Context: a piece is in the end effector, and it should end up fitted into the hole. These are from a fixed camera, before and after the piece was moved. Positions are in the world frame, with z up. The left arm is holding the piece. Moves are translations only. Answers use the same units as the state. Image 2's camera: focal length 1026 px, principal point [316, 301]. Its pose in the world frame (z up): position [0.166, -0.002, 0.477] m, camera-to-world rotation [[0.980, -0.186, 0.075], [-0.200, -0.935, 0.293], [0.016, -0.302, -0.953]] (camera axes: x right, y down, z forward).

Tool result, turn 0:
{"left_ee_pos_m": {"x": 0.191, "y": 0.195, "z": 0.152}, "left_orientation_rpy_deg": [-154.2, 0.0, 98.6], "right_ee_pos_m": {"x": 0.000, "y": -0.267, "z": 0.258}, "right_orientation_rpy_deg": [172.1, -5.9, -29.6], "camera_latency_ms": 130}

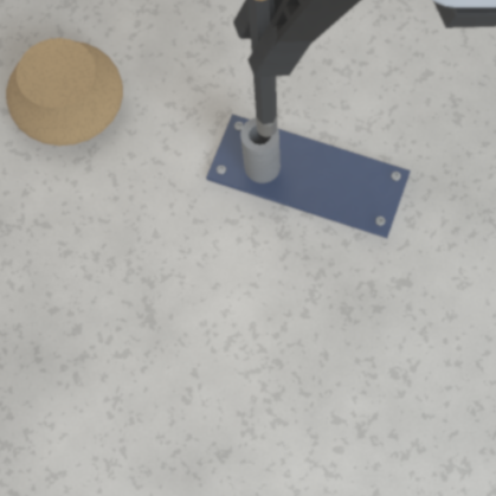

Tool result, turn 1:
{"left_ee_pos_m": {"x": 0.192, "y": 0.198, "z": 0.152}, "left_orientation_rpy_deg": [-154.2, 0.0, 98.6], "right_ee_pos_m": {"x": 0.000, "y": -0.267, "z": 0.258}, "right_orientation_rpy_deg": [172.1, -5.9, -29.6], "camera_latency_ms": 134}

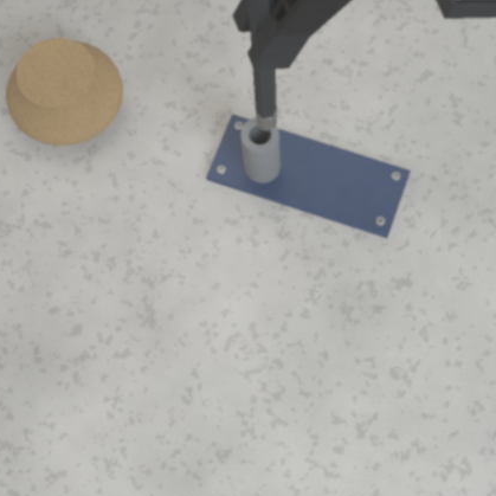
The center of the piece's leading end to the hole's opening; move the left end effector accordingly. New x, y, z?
{"x": 0.189, "y": 0.198, "z": 0.141}
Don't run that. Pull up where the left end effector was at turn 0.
{"x": 0.191, "y": 0.195, "z": 0.152}
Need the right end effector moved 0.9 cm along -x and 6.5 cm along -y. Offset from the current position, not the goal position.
{"x": -0.009, "y": -0.065, "z": 0.000}
